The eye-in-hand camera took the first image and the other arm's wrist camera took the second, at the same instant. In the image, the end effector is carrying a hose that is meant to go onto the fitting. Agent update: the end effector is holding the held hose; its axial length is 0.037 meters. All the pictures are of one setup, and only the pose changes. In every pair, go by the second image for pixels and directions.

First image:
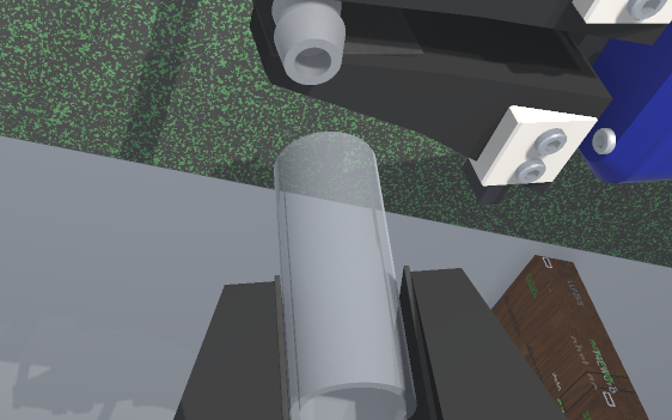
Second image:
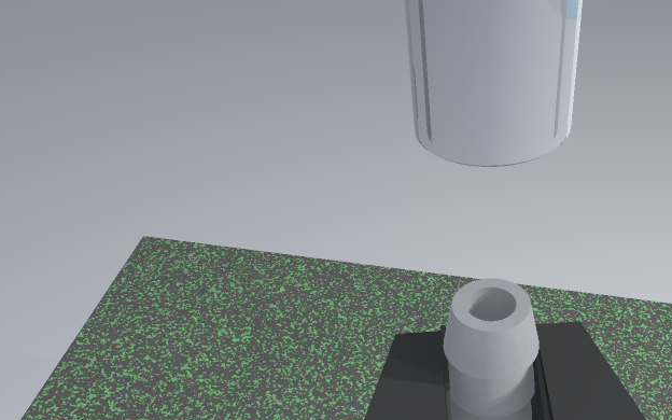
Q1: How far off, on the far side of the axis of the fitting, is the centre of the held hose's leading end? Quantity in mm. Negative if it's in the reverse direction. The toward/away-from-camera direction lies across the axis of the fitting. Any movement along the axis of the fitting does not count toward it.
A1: 0.0

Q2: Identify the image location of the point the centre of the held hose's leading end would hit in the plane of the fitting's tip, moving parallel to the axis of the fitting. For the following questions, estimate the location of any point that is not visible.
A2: (491, 303)

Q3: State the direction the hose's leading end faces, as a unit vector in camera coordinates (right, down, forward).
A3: [0.06, 0.72, 0.69]

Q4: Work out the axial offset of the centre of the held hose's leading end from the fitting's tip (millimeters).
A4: 21.8

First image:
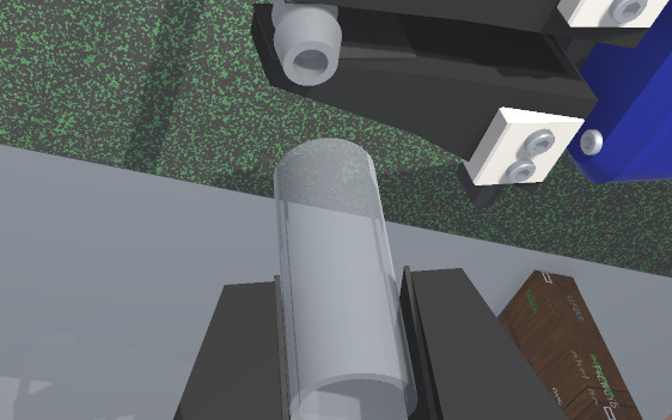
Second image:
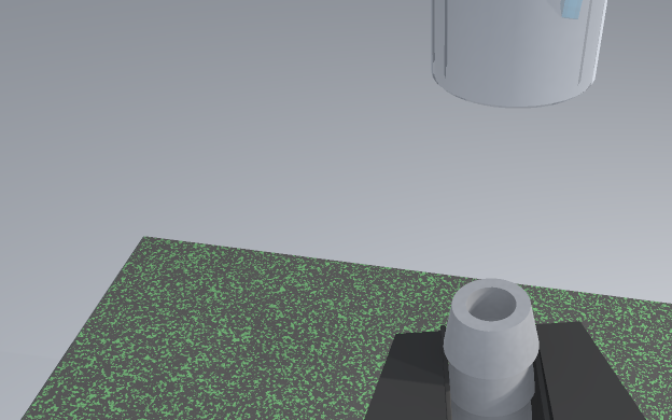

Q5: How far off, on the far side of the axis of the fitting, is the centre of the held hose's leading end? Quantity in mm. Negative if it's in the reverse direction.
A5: 0.8

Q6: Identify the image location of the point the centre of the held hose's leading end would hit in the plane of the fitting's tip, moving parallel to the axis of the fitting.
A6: (506, 299)

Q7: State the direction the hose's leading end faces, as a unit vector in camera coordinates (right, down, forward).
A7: [0.01, 0.73, 0.69]

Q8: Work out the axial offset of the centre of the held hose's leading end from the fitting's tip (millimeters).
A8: 26.5

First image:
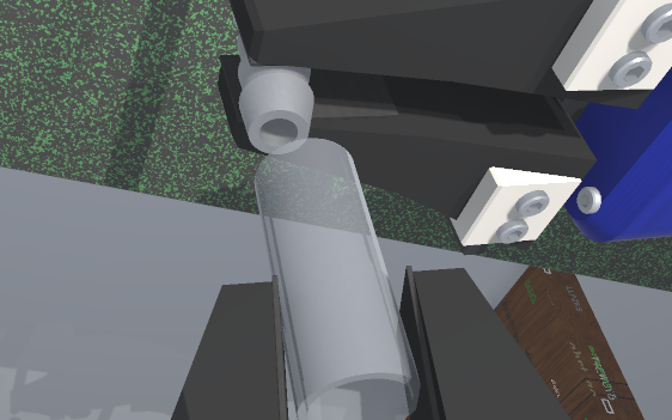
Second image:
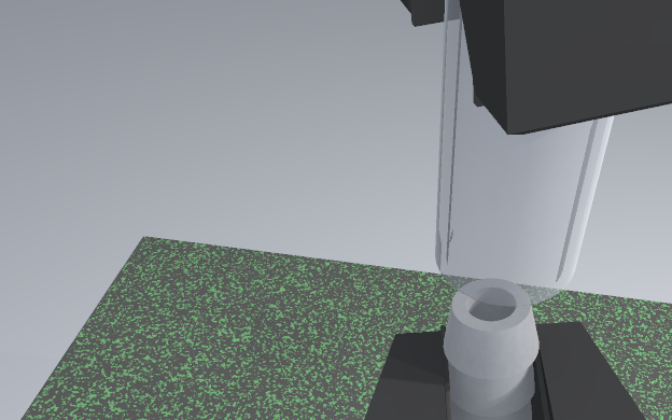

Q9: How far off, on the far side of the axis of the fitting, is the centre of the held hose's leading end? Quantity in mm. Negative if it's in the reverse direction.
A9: -2.8

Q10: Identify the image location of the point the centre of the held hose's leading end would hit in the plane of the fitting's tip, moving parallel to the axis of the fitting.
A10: (503, 321)

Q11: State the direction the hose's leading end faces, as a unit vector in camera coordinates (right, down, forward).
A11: [-0.02, 0.66, 0.75]

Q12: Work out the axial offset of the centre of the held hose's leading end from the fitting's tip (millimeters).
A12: 9.0

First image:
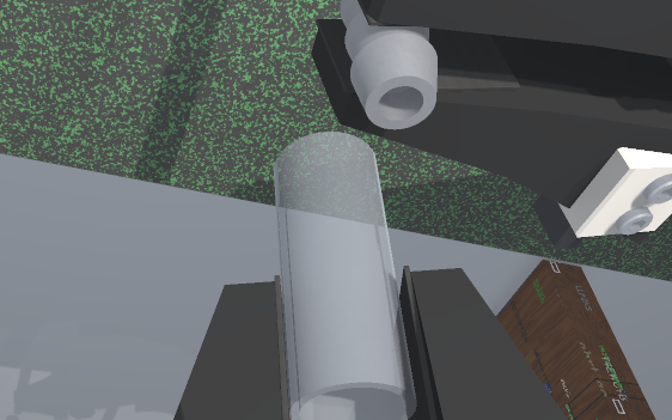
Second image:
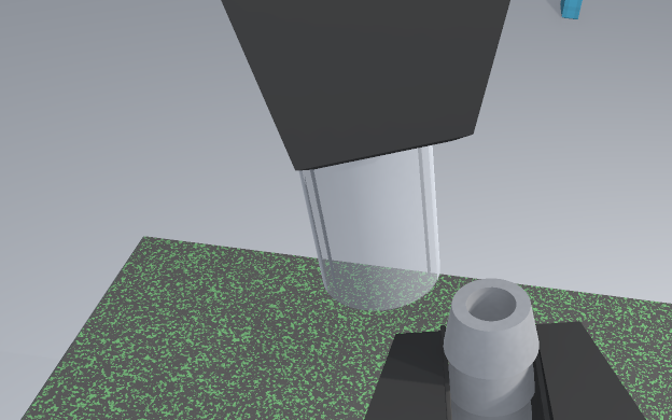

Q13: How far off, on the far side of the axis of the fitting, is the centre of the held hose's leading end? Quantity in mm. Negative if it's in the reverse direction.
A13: 6.8

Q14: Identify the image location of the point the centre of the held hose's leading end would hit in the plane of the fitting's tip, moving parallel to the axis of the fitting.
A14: (381, 273)

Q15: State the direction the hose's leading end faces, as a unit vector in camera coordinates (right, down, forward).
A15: [0.06, 0.72, 0.69]

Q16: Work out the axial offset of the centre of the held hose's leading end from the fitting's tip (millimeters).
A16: 0.1

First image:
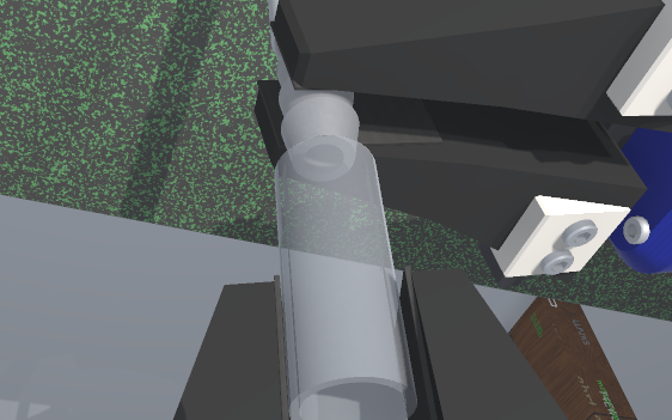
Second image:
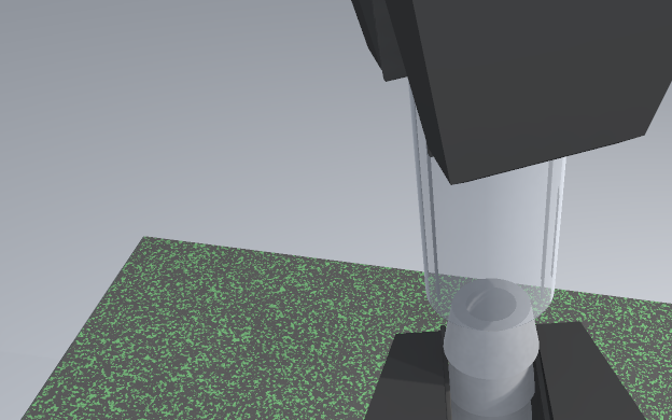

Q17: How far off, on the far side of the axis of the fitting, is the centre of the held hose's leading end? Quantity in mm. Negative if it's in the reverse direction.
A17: 0.0

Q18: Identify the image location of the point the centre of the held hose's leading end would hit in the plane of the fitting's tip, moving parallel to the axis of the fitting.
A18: (489, 304)

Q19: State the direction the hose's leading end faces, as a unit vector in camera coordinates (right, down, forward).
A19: [0.06, 0.72, 0.69]

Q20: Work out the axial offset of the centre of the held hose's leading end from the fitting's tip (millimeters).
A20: 2.4

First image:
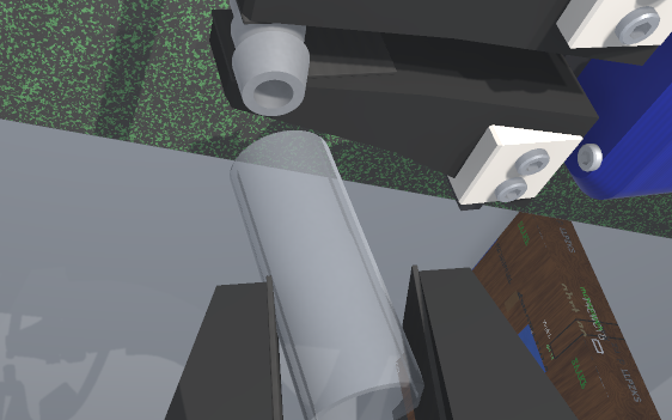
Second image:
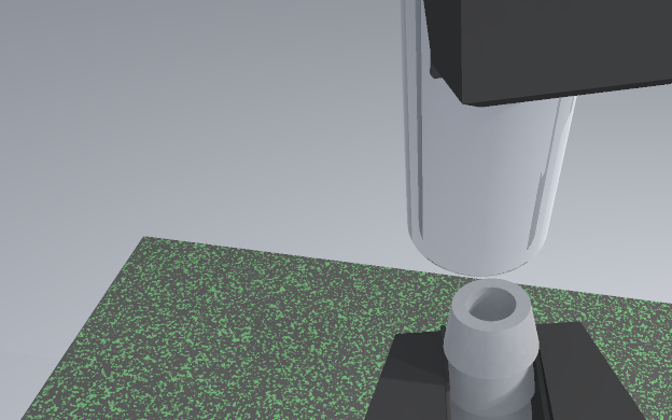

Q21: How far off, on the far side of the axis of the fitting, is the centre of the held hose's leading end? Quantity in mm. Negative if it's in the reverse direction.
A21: -0.6

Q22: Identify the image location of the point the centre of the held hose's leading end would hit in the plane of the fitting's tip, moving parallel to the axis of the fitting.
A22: (478, 307)

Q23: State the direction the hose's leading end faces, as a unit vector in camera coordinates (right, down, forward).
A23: [0.00, 0.56, 0.83]

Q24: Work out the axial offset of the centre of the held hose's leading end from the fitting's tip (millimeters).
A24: 11.6
